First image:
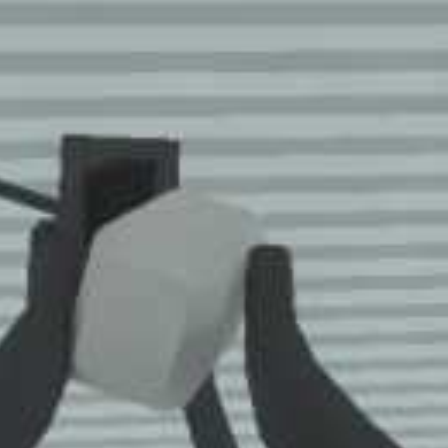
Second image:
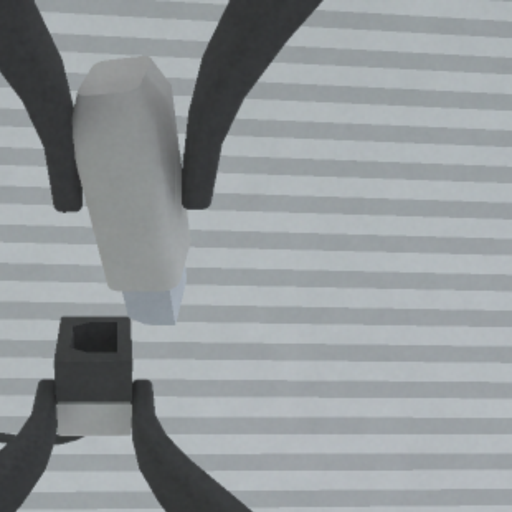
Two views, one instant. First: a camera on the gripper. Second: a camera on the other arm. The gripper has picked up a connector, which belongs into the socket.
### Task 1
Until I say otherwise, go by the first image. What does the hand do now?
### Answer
Swing the connector's back end 12° right and 14° up in the image, pivoting on its tip. Twist it 15° counterclockwise, as seen from its back end. Move the connector 15 mm left and 9 mm up in the image. Then guide it straight in.
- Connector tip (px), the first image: (212, 255)
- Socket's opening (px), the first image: (117, 209)
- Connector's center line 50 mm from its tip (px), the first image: (136, 324)
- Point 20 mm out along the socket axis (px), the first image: (111, 193)
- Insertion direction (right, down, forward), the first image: [-0.05, 0.09, 0.99]
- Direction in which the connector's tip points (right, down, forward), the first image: [0.15, -0.15, 0.98]
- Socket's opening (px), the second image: (94, 336)
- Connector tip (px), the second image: (157, 302)
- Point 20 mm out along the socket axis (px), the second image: (92, 264)
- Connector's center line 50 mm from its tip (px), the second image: (117, 88)
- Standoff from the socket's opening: 14 mm
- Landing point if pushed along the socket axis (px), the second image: (155, 352)
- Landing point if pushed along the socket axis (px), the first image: (210, 261)
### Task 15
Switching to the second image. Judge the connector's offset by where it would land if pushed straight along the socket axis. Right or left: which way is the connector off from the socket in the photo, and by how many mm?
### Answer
Right, 16 mm
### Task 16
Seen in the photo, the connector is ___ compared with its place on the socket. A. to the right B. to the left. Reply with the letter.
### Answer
A
